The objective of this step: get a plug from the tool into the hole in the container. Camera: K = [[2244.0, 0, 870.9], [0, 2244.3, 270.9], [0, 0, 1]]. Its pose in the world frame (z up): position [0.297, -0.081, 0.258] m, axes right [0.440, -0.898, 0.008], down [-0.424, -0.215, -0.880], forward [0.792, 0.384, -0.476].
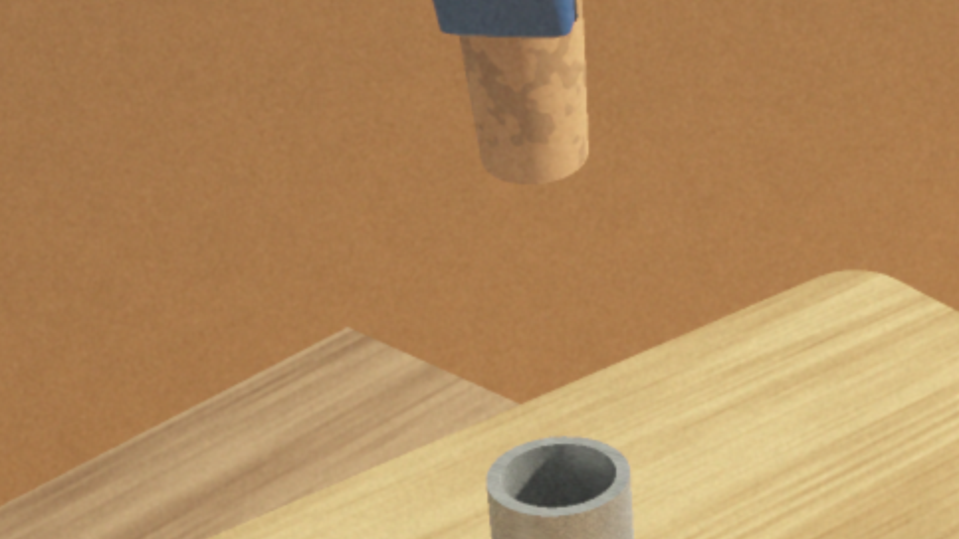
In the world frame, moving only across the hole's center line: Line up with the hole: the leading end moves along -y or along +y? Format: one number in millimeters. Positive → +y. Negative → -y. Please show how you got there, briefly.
Move right ≈ 0.1 mm, along [0.58, -0.82, 0.00]
Move farther from the camera ≈ -0.1 mm, along [0.82, 0.58, 0.00]
y: 0.1 × -0.82 + -0.1 × 0.58 = -0.1 mm
Final answer: -0.1
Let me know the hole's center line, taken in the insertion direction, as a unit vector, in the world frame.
[0.00, 0.00, -1.00]
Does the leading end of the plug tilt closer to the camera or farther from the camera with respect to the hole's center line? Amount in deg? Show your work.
Leading end at (534, 154)
10 mm back along its center line: (525, 63)
If it were straight, that would be at (527, 55)
The difference has a component of 6.4 px closer to the camera
At about 4.25 px/mm, that's 6.4 / 4.25 = 1.5 mm
Its top leans asin(1.5 / 10) = 9° that way, so its leading end points farther from the camera
Final answer: 9° farther
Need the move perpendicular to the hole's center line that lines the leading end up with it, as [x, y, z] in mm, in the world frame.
[0.0, -0.1, 0.0]
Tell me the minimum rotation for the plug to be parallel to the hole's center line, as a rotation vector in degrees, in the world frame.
[-4, 8, 0]
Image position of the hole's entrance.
(558, 475)
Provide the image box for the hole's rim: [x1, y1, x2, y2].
[500, 443, 616, 507]
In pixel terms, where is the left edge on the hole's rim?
(500, 479)
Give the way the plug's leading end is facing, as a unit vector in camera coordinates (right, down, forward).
[0.00, 0.80, 0.61]
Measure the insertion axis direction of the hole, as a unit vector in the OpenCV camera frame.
[-0.01, 0.88, 0.48]
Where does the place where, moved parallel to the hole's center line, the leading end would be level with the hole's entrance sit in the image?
(557, 474)
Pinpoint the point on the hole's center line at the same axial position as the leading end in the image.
(535, 154)
